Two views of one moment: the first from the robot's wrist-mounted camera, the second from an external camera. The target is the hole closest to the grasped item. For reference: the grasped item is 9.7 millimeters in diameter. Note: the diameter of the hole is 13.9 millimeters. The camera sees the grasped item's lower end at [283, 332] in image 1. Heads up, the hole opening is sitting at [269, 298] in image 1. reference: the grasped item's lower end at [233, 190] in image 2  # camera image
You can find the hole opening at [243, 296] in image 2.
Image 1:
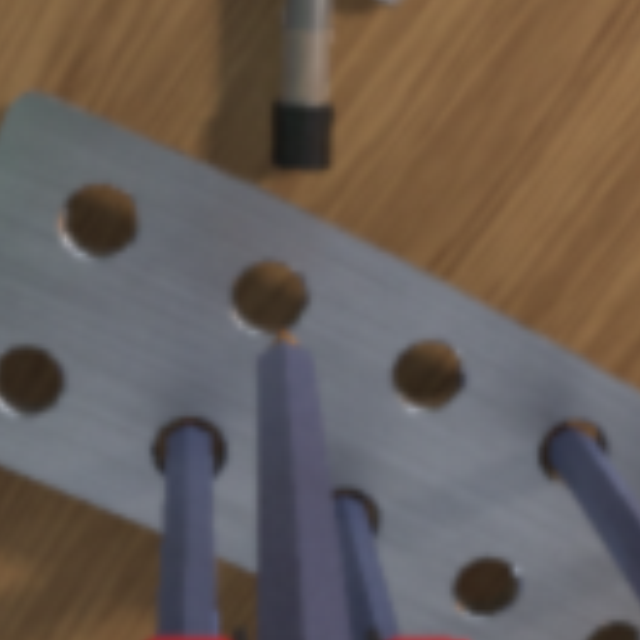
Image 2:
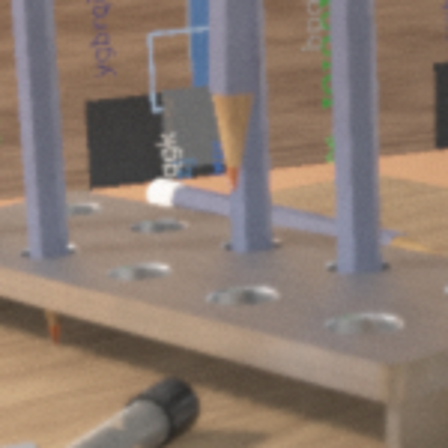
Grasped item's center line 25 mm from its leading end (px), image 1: [286, 377]
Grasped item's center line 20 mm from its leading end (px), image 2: [233, 95]
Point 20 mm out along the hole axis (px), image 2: [238, 203]
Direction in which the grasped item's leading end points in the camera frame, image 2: [0.05, 0.97, 0.25]
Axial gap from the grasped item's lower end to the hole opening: 22.5 mm
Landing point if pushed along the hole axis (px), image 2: [238, 295]
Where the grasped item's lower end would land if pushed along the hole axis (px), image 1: [275, 299]
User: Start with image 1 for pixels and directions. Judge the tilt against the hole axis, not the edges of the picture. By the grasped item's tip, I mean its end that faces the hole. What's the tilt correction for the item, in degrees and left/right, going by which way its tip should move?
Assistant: 3° left
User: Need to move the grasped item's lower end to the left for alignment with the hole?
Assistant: Yes
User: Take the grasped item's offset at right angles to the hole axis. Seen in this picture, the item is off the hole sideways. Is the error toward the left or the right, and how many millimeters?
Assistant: Toward the right, 1.1 mm
